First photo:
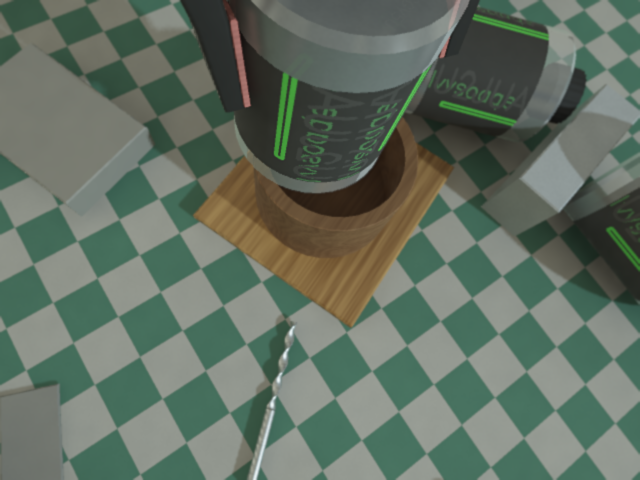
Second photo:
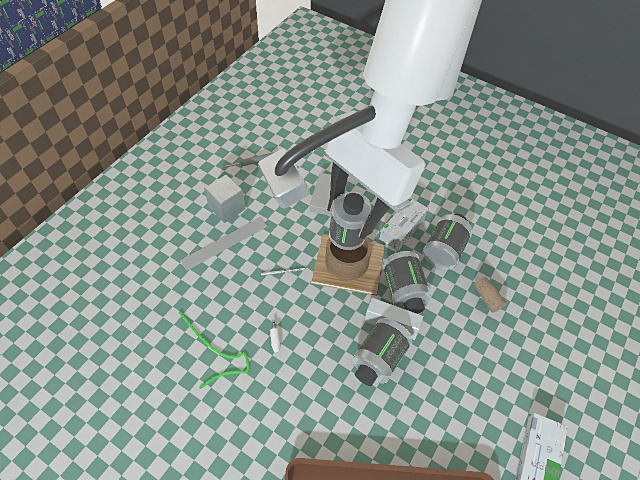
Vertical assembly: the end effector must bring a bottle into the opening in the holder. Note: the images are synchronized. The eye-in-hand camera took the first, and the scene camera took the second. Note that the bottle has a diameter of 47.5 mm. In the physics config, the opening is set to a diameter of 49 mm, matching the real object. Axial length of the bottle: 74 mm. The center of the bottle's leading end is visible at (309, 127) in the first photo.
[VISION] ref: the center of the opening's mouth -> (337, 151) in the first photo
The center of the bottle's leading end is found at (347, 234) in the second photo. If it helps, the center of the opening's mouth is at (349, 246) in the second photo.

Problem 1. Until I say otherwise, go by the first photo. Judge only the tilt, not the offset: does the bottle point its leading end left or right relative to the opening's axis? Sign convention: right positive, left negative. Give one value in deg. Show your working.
Leading end at (309, 127)
30 mm back along its center line: (326, 62)
If it were straight, that would be at (320, 63)
The difference has a component of 4.7 px right
At about 3.95 px/mm, that's 4.7 / 3.95 = 1.2 mm
Its top leans asin(1.2 / 30) = 2° that way, so its leading end points left
=> -2
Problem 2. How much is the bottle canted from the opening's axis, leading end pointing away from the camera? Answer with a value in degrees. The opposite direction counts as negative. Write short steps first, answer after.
If it were straight, the bottle would be seen about 32° from end-on
It's seen about 34° from end-on
Its top leans 34 - 32 = 2° away from the camera, so its leading end points towards the camera
=> -2
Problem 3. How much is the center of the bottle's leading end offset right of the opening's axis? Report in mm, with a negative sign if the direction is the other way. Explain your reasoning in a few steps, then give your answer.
Leading end at (309, 127), opening at (337, 151)
Gap along the axis ≈ 11.9 mm
Pushed straight in, it lands at (306, 146)
Its miss has a component of 30.9 px left
Scale that way ≈ 2.87 px/mm
Offset = 30.9 / 2.87 = 10.8 mm
=> -10.8
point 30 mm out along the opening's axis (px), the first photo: (353, 99)
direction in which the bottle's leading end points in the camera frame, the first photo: [-0.15, 0.31, 0.94]
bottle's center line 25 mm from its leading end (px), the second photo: (349, 224)
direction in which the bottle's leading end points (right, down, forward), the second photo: [-0.06, 0.53, 0.85]
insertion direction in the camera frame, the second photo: [-0.03, 0.56, 0.83]
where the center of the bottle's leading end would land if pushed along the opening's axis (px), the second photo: (346, 240)
